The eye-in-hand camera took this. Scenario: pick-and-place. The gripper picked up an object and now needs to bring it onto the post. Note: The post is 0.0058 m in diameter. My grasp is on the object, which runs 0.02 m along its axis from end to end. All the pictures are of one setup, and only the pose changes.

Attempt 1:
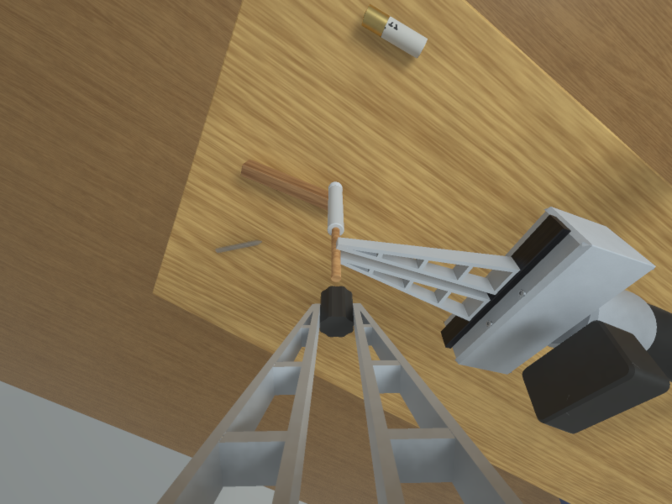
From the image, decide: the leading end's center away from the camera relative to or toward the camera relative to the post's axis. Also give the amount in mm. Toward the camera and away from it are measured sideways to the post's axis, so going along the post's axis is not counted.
0 mm
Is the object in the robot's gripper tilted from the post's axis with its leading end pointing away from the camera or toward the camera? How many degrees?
0°

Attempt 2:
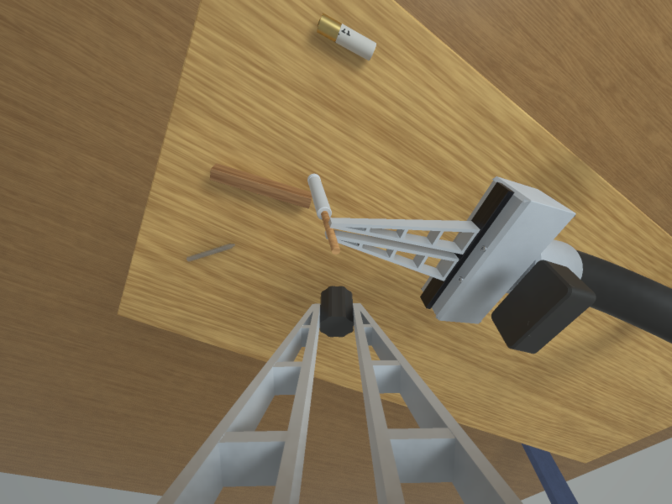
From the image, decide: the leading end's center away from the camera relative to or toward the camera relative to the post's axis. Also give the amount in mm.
Toward, 5 mm

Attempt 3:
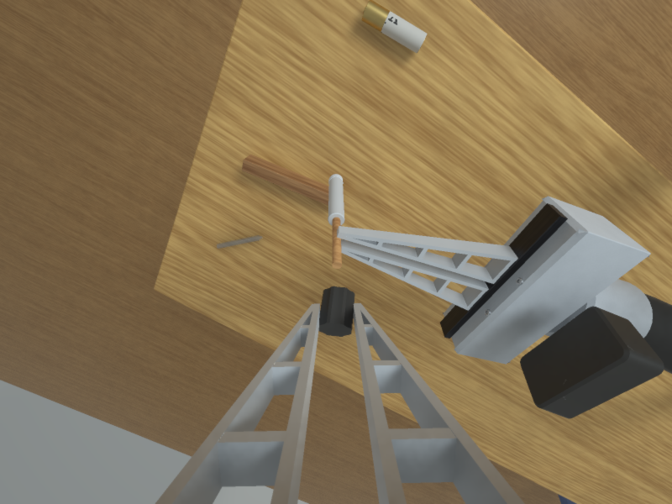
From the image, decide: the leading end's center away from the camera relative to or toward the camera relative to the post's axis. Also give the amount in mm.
Away, 2 mm
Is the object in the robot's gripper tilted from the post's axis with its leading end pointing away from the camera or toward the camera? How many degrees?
Toward, 14°

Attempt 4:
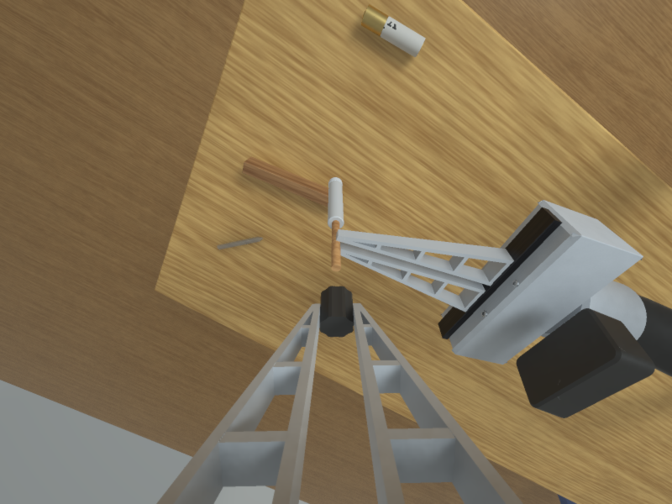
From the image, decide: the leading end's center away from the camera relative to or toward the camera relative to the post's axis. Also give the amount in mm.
0 mm
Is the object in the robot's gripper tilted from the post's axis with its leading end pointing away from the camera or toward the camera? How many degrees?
0°

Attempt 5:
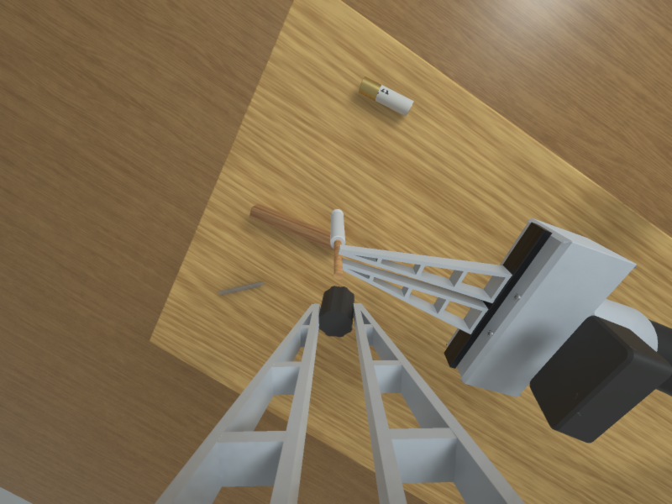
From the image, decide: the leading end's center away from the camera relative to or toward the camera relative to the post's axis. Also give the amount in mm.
0 mm
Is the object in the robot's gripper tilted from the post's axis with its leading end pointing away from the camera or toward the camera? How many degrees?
Toward, 4°

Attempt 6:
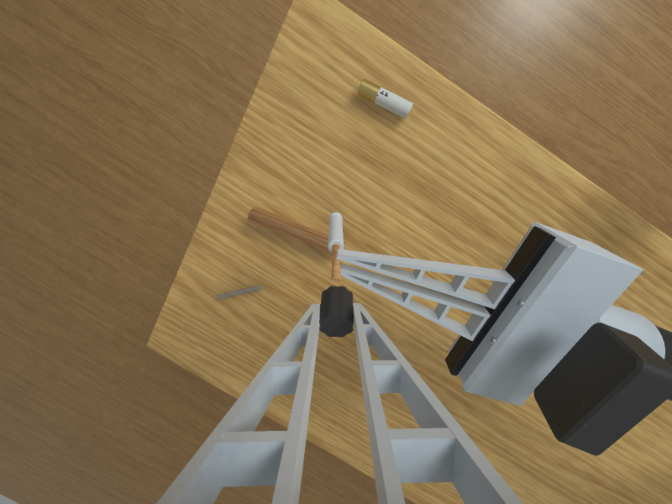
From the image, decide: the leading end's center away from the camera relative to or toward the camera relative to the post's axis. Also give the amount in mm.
Toward, 1 mm
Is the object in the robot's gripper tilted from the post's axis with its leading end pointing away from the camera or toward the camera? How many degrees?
Toward, 11°

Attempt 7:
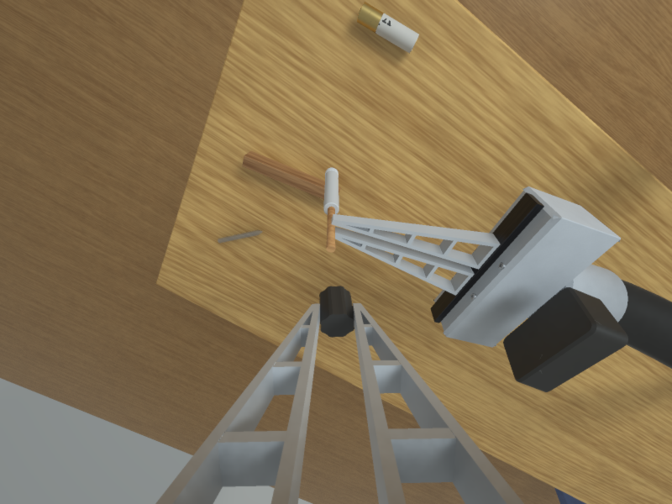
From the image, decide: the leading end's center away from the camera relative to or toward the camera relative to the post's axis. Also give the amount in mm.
Away, 3 mm
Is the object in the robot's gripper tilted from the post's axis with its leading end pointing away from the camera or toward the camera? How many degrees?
Away, 4°

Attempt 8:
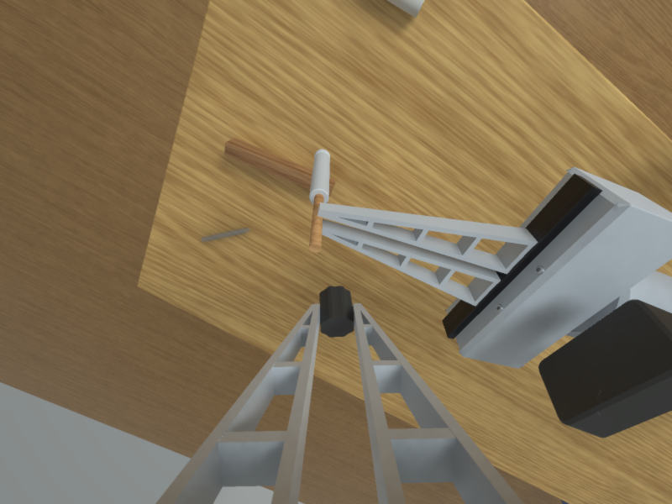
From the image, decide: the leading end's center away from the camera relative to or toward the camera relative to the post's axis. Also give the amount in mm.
Away, 32 mm
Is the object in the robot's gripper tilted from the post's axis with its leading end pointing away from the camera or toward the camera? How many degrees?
Toward, 1°
